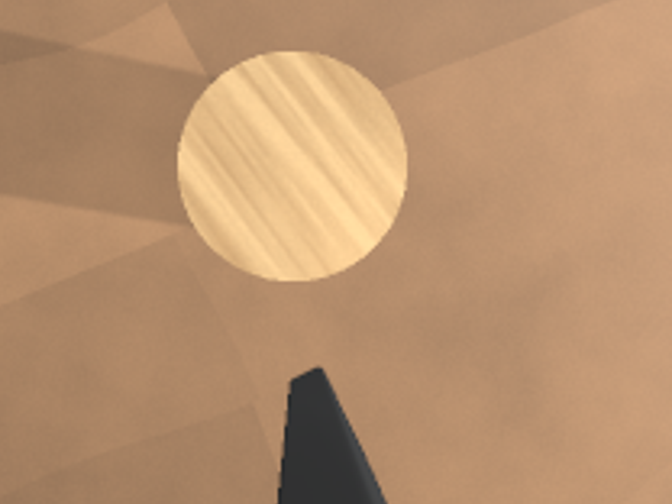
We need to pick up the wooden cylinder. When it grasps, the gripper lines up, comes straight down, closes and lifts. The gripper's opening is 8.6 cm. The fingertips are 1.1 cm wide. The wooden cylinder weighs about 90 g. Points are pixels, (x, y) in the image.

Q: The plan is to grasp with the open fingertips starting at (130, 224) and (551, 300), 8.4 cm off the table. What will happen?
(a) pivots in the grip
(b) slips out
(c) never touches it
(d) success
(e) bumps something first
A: b
